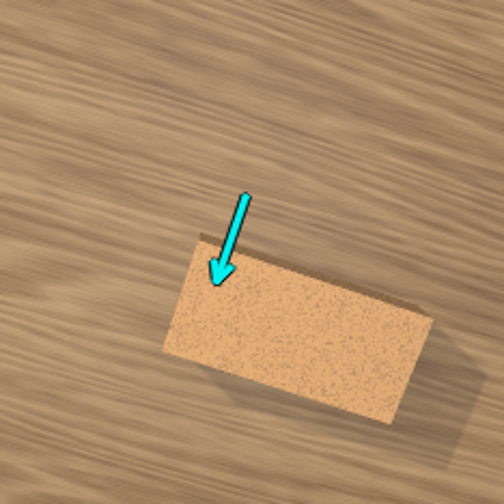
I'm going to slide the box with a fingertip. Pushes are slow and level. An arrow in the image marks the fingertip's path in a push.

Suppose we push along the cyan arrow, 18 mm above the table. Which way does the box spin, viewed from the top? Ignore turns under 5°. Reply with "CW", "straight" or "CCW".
CCW
